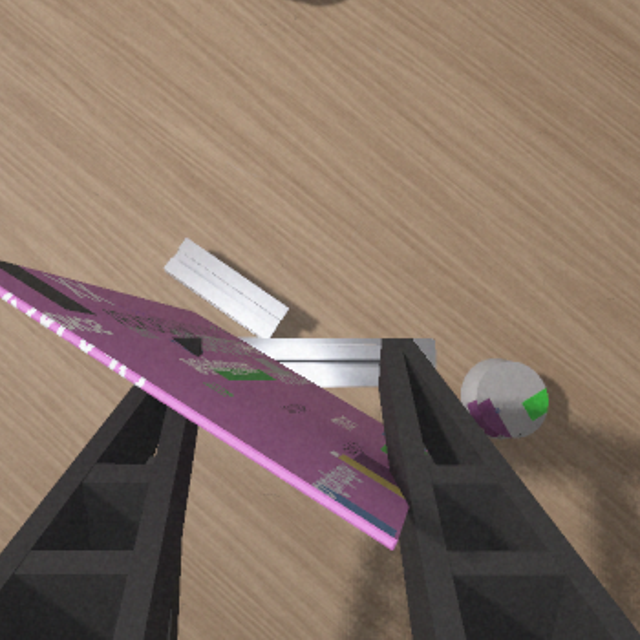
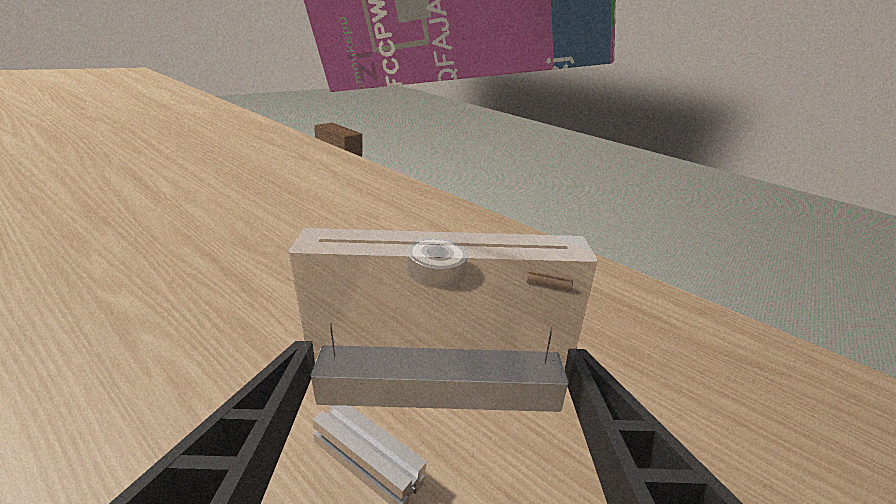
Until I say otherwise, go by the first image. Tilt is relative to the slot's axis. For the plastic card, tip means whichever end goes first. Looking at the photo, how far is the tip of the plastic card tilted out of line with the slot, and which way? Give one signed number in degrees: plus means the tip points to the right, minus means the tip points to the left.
11°

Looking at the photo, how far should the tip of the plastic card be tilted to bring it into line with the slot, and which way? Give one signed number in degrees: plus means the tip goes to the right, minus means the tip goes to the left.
-11°

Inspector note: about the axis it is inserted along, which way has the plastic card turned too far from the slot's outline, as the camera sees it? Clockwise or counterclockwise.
clockwise

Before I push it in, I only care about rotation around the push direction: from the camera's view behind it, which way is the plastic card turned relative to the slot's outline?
Clockwise

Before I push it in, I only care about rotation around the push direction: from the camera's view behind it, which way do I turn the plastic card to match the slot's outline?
Counterclockwise

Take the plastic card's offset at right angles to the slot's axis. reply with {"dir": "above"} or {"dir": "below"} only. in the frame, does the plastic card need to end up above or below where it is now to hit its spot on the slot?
{"dir": "above"}

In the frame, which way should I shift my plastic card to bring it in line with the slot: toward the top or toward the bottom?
top

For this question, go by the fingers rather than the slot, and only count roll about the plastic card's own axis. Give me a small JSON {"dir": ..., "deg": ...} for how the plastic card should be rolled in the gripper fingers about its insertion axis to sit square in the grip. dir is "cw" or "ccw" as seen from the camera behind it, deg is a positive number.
{"dir": "ccw", "deg": 29}
